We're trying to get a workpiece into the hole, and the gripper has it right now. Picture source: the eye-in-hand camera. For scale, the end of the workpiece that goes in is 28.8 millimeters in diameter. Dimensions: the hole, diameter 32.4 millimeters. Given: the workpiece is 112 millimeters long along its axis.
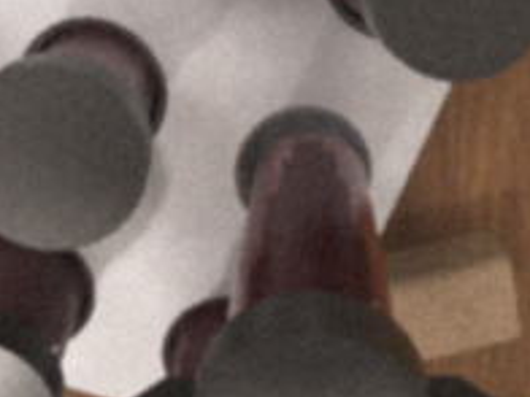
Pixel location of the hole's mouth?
(304, 174)
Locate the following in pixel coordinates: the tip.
(310, 186)
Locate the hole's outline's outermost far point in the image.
(324, 228)
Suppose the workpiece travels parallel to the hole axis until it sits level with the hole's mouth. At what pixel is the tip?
(306, 176)
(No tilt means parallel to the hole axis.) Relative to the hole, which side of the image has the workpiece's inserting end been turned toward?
Right
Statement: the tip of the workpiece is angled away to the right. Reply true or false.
true
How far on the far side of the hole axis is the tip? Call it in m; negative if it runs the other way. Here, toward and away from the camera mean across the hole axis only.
+0.0009
